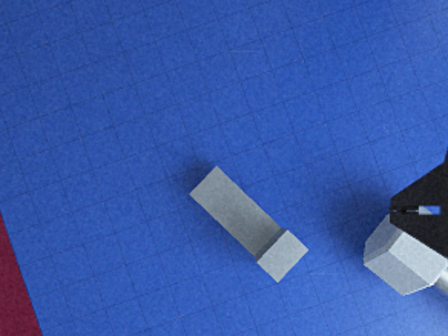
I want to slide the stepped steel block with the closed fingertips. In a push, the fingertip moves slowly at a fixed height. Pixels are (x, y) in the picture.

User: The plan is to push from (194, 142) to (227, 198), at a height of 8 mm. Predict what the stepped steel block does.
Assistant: It slides along with almost no turn.
